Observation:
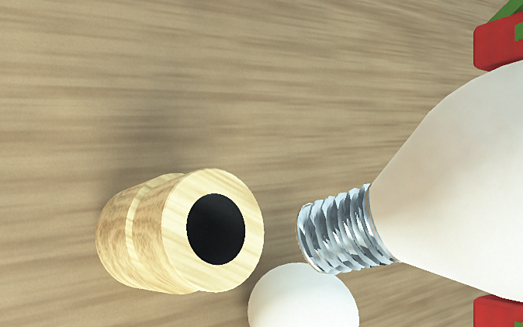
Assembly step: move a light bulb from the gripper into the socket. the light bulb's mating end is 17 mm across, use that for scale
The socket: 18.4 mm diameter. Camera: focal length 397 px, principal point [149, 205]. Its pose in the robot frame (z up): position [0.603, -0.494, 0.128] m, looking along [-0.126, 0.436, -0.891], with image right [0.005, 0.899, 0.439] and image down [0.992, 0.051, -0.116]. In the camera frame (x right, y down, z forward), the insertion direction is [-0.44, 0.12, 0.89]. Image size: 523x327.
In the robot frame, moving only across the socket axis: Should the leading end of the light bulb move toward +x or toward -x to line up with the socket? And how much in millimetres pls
-x, 3.2 mm
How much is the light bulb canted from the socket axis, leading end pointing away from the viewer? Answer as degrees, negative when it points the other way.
-10
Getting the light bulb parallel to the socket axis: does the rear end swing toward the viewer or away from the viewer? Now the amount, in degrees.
toward, 10°
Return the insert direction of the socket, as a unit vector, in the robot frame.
[0.00, 0.00, -1.00]
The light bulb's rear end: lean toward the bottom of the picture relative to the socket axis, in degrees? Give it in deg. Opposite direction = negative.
-10
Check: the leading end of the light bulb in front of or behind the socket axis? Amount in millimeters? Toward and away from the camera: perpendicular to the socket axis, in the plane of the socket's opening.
behind, 14.1 mm
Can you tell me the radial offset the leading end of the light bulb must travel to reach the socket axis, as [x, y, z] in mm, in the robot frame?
[-3.2, -14.4, 0.0]
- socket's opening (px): [217, 228]
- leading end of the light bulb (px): [316, 239]
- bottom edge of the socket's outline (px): [220, 265]
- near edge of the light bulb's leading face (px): [296, 240]
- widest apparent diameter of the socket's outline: 72 px
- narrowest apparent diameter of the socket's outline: 58 px
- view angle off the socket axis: 36°
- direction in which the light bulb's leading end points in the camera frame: [-0.57, 0.29, 0.77]
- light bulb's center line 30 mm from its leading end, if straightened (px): [467, 231]
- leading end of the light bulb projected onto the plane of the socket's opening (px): [261, 242]
